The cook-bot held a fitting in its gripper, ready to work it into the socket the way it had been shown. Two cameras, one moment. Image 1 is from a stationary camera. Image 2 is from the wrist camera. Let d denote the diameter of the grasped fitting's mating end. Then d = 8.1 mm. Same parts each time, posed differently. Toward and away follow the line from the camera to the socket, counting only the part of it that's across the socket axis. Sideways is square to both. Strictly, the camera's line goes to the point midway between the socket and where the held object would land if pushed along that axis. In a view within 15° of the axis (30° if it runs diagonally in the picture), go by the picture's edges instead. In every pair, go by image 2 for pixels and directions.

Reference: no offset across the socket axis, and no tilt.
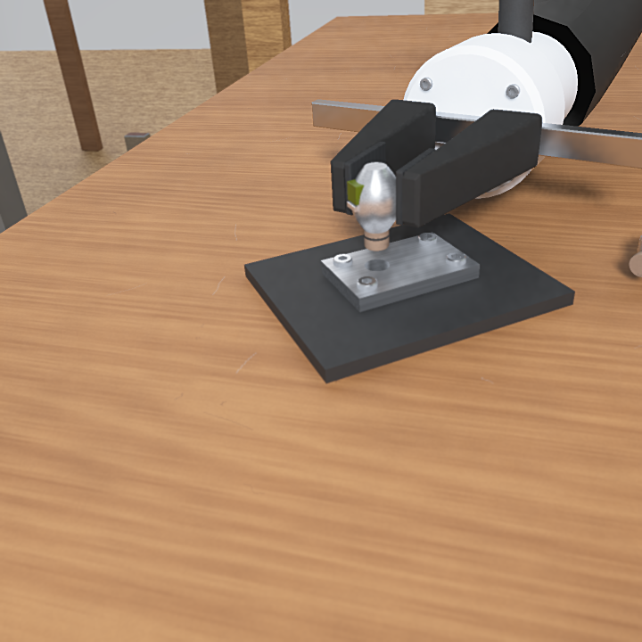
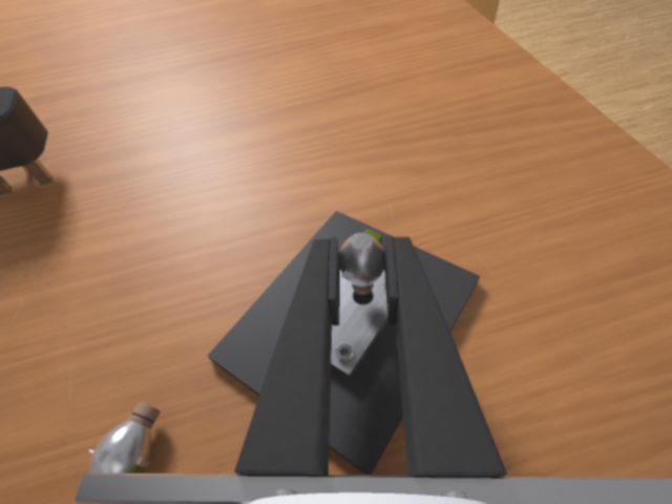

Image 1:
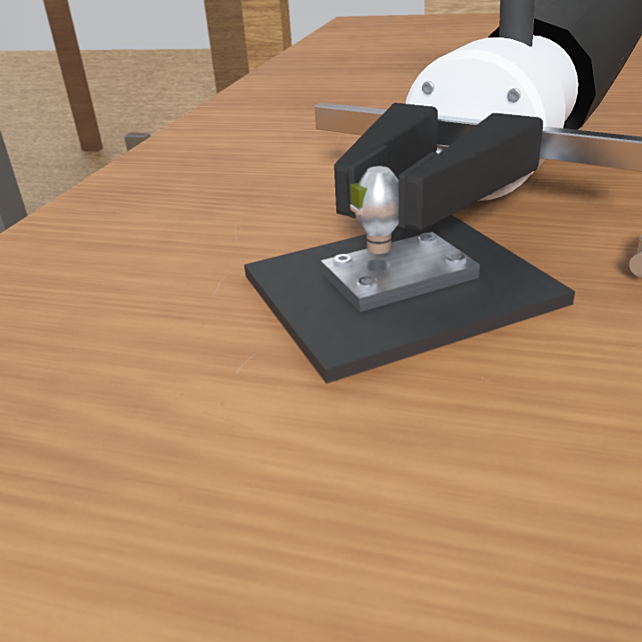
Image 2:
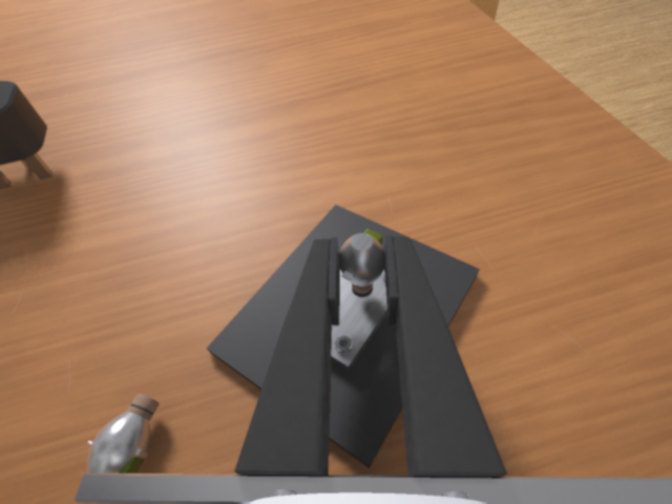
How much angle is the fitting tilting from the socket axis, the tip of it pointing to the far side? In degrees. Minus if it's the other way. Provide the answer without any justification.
2

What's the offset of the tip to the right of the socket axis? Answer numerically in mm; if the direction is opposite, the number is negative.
0

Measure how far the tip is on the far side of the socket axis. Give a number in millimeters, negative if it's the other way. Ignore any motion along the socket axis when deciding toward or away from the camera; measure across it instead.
-2

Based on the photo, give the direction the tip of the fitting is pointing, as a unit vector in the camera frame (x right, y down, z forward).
[0.06, 0.58, 0.81]

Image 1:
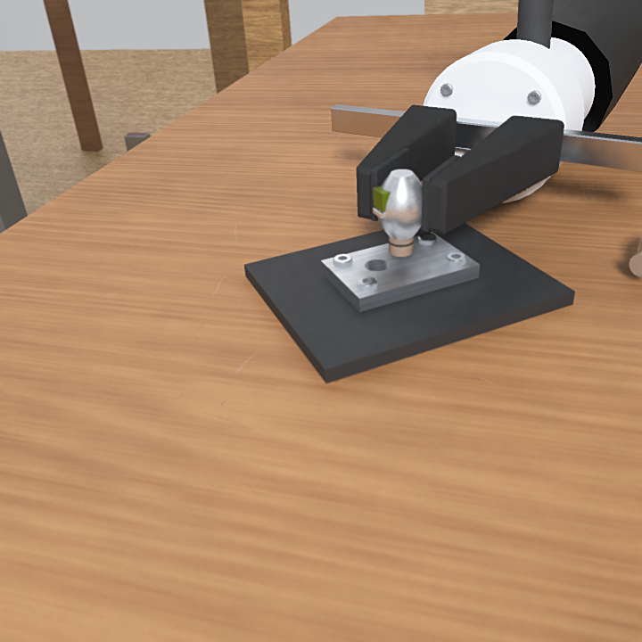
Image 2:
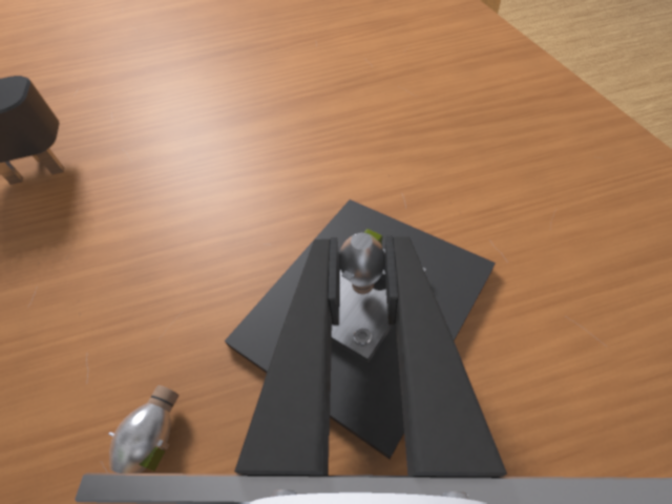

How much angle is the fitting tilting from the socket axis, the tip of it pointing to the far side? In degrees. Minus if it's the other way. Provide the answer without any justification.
0

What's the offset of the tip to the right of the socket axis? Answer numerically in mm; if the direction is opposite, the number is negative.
-6

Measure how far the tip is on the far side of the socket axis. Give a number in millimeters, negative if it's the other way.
-5

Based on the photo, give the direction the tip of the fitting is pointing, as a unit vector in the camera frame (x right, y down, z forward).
[0.07, 0.60, 0.79]

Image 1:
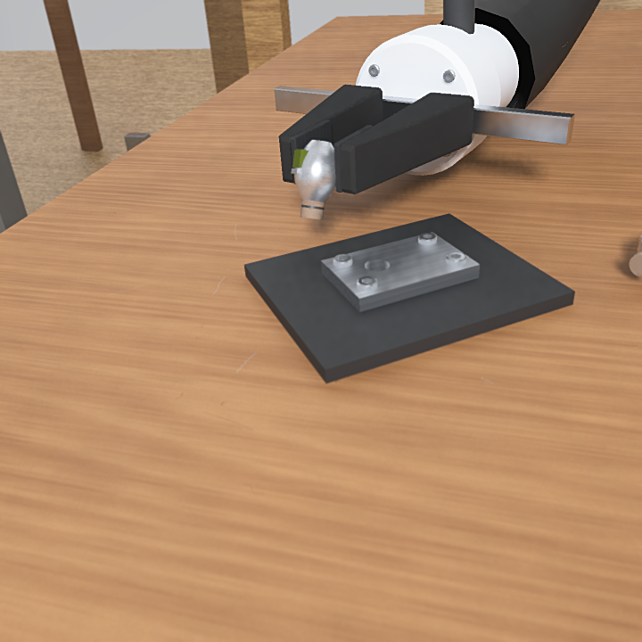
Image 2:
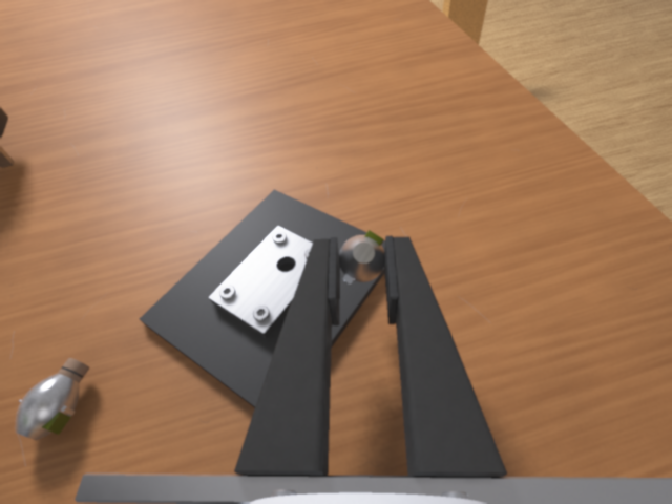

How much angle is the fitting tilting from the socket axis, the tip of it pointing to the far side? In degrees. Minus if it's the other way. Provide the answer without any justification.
26

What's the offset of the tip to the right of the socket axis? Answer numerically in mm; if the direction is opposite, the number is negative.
29

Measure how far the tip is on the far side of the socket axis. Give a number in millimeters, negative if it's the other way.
-13

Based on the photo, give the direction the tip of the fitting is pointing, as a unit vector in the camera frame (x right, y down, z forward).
[0.01, 0.20, 0.98]

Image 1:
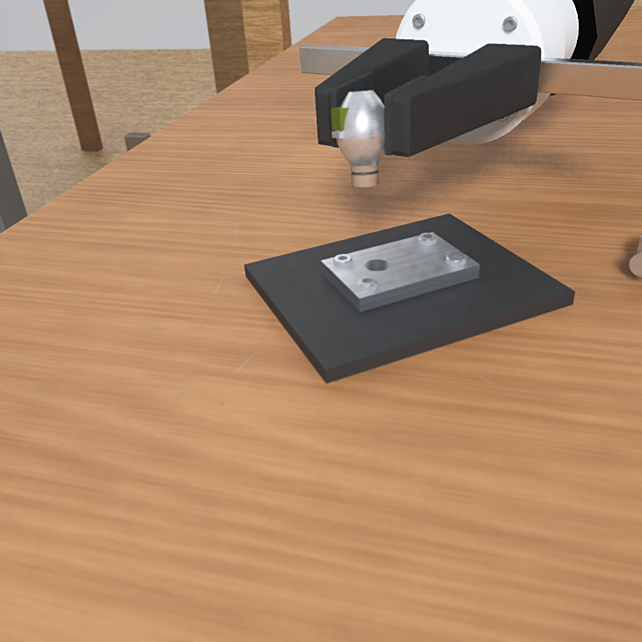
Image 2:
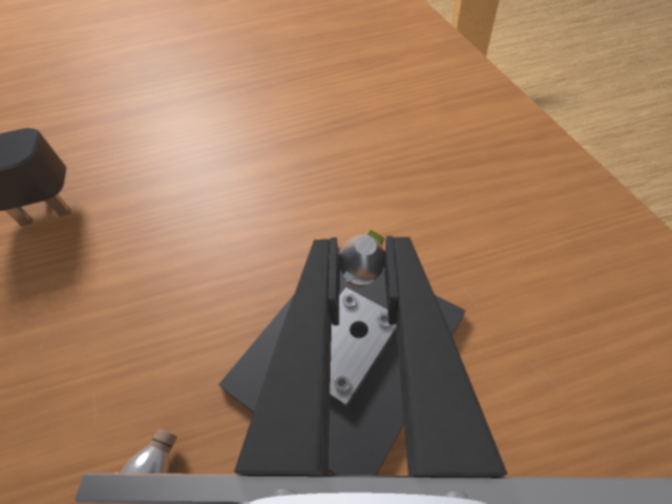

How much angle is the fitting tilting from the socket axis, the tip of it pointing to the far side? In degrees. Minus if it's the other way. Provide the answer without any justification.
10

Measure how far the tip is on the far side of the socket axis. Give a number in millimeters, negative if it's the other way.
6

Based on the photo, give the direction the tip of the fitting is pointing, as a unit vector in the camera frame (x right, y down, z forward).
[-0.06, 0.46, 0.89]

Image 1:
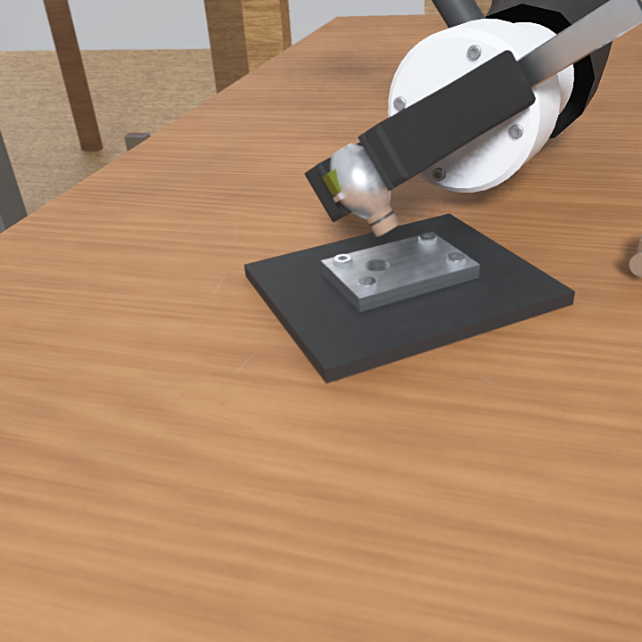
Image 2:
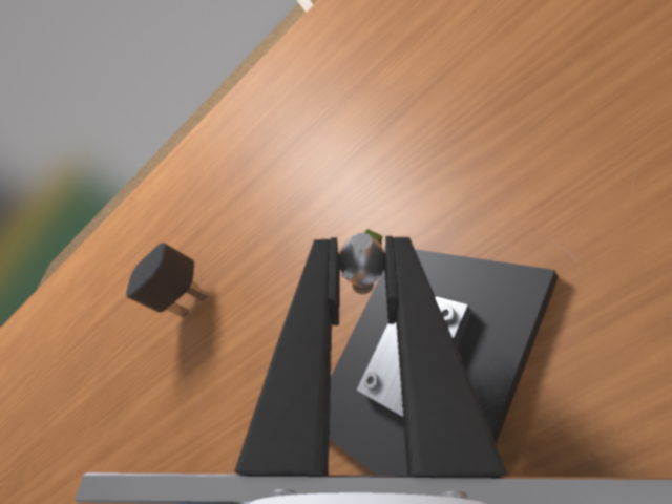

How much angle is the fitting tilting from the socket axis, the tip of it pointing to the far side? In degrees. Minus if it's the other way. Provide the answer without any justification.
26

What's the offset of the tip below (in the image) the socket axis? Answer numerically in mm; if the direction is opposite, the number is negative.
0

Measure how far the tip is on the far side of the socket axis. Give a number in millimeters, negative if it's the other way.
18

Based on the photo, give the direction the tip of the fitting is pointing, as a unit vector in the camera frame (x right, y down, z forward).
[0.07, 0.60, 0.79]
